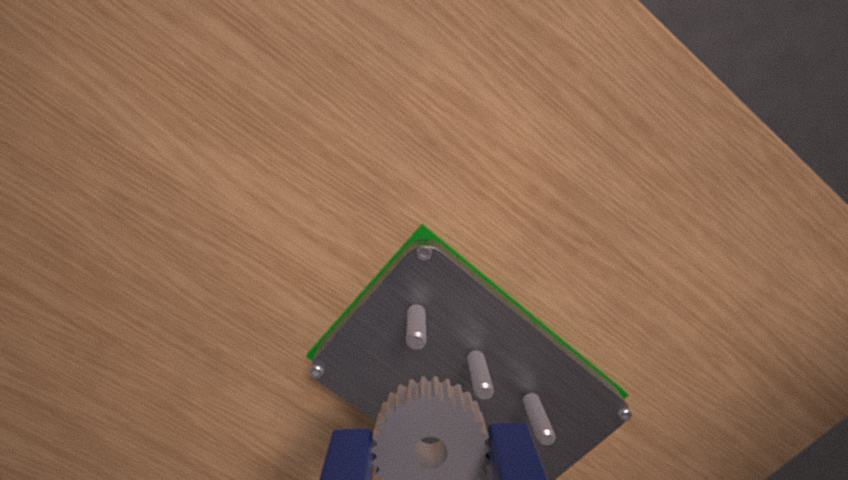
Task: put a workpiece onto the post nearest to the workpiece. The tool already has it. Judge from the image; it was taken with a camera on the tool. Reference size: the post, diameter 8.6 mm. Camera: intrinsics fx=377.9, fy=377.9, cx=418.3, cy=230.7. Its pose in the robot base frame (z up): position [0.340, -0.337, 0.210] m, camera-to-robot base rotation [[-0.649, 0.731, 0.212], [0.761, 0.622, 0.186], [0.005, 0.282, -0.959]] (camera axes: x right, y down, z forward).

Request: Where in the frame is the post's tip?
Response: (416, 342)
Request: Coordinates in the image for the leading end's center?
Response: (430, 429)
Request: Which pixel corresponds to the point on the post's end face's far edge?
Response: (416, 348)
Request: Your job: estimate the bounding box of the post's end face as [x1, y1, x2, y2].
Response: [408, 336, 423, 348]
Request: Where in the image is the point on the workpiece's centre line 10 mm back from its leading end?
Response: (430, 449)
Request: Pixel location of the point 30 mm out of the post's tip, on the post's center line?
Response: (416, 391)
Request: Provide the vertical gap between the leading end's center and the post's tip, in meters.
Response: 0.0452 m
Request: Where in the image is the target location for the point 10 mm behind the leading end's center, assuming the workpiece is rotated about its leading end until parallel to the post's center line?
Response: (431, 457)
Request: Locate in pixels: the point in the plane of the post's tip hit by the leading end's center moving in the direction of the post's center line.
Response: (426, 344)
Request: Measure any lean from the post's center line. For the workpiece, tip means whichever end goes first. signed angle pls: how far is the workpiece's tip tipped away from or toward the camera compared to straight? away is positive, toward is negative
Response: +13°
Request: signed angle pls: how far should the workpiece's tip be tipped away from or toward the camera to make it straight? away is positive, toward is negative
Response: -13°
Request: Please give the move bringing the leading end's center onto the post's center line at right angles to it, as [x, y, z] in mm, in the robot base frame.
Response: [1.9, -4.1, 0.0]
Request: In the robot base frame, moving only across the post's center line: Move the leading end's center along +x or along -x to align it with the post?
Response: +x
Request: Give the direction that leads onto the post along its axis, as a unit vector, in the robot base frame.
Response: [0.00, 0.00, -1.00]
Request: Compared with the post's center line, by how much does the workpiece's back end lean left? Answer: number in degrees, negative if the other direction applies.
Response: 1
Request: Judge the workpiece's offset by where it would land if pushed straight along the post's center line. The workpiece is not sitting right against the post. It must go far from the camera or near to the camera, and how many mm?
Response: Near to the camera, by 1.3 mm.
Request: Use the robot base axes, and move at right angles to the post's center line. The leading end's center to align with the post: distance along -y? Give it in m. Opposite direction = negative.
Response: 0.0041
